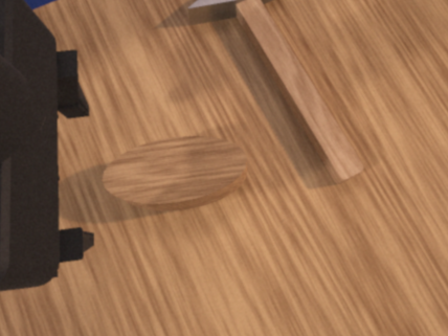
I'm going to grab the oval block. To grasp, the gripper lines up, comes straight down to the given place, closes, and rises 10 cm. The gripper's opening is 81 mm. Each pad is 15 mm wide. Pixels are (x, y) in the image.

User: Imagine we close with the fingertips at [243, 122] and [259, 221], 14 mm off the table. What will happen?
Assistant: It slips out as the fingers close.
